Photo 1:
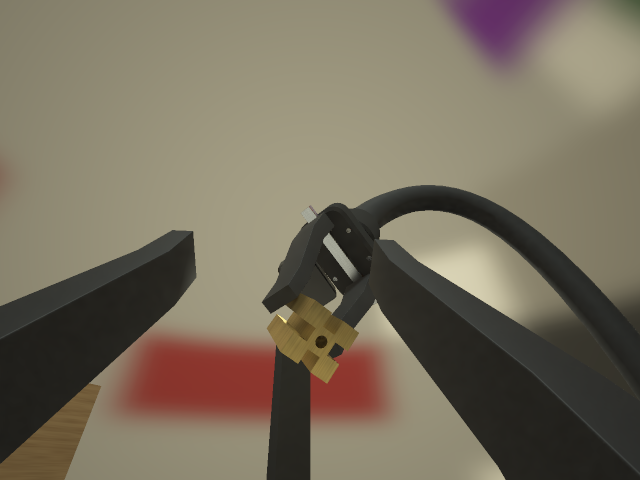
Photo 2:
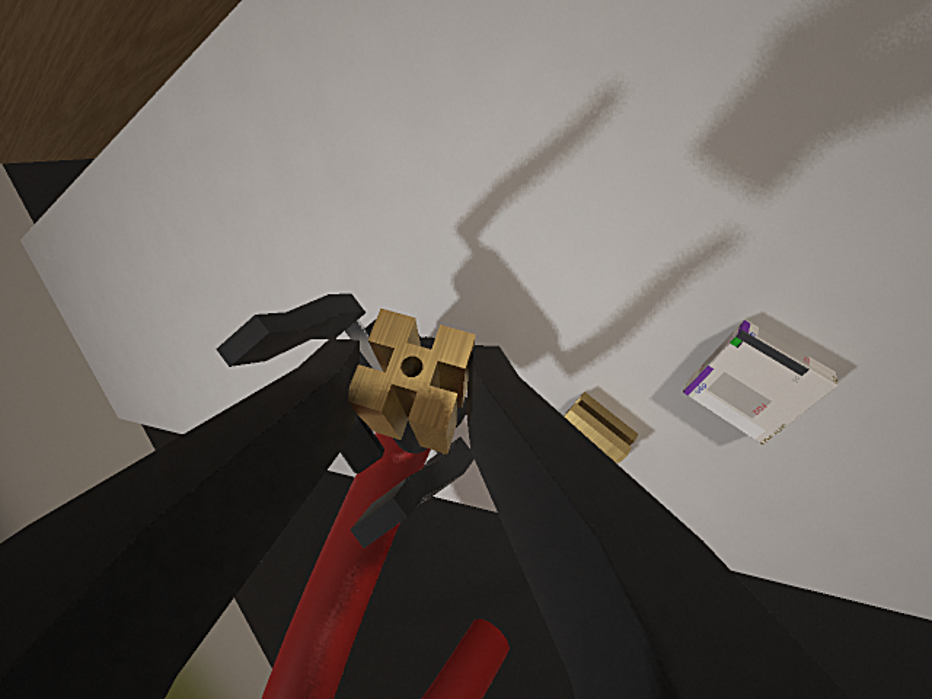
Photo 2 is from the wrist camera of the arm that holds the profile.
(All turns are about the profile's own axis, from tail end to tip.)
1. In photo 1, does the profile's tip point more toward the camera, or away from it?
toward
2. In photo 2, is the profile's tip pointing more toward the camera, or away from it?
away
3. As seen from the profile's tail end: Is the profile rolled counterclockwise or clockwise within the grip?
clockwise
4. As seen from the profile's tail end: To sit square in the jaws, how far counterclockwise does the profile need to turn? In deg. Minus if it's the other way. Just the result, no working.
15.3
